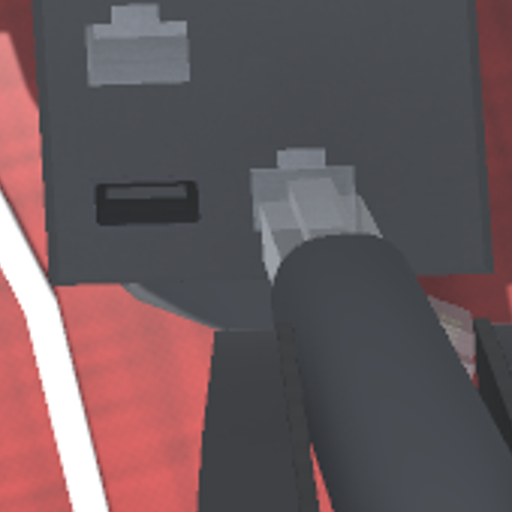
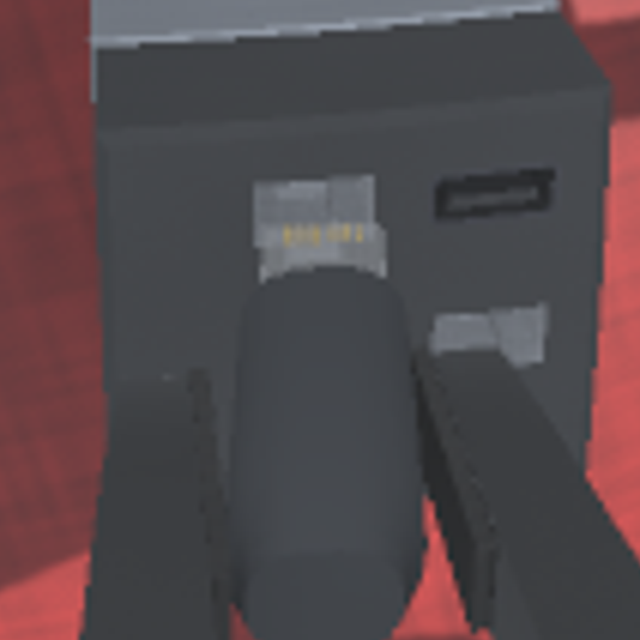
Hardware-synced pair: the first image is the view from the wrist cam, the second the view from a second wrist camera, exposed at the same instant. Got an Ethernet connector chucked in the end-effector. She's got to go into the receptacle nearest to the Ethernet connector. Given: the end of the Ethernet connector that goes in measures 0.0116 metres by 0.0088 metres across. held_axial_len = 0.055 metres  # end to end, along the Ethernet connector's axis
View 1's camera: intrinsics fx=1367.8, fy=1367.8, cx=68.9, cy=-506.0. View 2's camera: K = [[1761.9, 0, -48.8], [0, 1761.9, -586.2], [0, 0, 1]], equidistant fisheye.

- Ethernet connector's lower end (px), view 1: x=311, y=226
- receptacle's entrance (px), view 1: x=303, y=198
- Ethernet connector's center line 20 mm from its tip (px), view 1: x=354, y=327
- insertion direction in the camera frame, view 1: [0.06, 0.02, 1.00]
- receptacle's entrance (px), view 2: x=314, y=211
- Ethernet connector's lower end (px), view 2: x=322, y=252
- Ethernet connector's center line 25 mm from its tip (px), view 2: x=323, y=386
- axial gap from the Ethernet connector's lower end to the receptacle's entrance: 7.9 mm
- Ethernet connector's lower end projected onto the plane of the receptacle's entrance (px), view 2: x=313, y=217
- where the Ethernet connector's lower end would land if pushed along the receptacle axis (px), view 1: x=304, y=192
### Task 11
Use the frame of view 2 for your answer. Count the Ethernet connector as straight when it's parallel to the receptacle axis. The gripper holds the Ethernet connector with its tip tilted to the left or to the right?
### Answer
The tip is tilted to the right.
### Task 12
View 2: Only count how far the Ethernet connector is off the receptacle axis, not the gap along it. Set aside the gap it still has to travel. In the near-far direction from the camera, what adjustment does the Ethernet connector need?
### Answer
Move it nearer the camera.
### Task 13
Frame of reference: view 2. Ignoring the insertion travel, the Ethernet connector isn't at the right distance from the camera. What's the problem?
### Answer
It's too far from the camera.
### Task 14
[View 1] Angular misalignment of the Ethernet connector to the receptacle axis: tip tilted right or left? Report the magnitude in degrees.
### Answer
5.9 deg left
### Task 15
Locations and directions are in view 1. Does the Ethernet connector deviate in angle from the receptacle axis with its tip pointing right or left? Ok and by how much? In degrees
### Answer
5.9 deg left
